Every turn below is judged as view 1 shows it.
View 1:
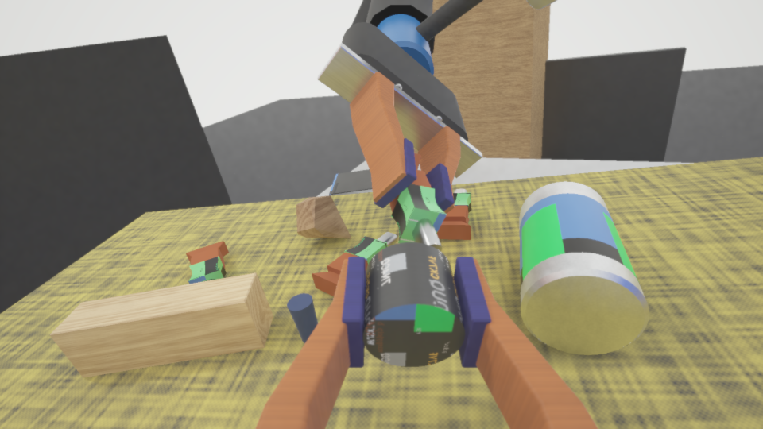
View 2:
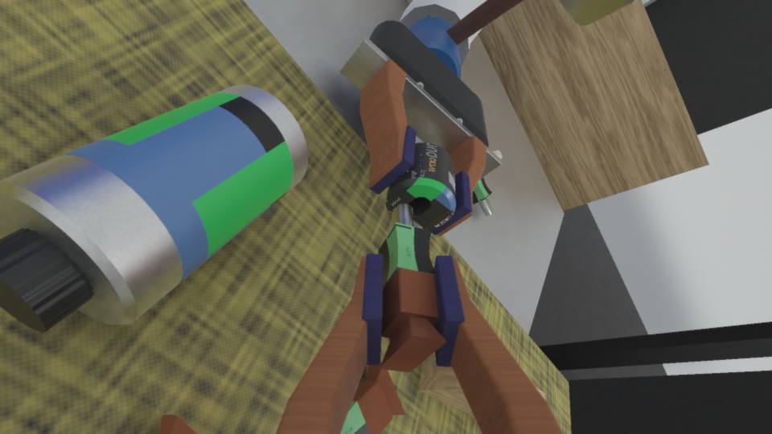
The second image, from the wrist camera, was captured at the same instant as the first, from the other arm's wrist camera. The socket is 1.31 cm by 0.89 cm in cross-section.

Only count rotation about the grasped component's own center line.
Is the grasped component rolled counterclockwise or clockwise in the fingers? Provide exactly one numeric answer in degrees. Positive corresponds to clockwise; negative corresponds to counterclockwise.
-19
